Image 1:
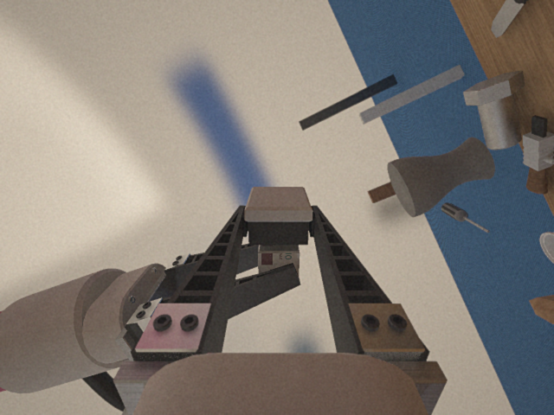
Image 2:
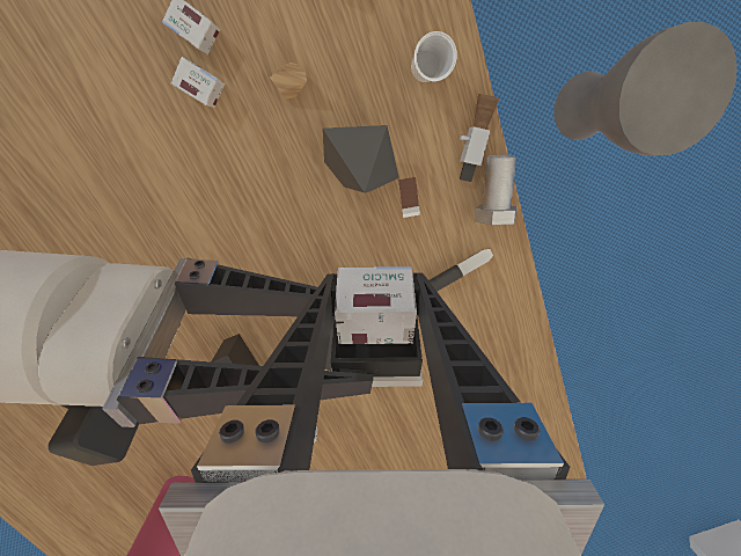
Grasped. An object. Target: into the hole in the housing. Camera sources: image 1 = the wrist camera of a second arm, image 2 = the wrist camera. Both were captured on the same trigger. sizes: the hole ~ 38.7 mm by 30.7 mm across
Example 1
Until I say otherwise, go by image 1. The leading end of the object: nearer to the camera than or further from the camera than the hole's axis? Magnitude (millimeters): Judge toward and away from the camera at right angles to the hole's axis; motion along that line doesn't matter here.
Nearer, 0.2 mm
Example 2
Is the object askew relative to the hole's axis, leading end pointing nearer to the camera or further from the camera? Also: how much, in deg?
0°
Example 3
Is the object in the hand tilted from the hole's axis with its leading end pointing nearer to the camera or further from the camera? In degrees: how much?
0°
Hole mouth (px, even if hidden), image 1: [278, 230]
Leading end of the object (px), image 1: [278, 239]
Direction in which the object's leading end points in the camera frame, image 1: [0.00, -0.94, -0.34]
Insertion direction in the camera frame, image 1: [0.00, -0.94, -0.34]
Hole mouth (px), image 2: [375, 330]
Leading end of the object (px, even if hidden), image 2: [375, 322]
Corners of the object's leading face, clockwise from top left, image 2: [343, 303], [406, 302], [410, 342], [341, 343]
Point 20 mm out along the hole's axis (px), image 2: [375, 305]
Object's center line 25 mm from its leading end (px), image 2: [375, 288]
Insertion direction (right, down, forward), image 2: [0.01, 0.68, 0.73]
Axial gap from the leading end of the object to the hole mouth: 6.8 mm
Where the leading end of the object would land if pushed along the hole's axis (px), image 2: [375, 330]
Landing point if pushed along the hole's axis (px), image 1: [278, 230]
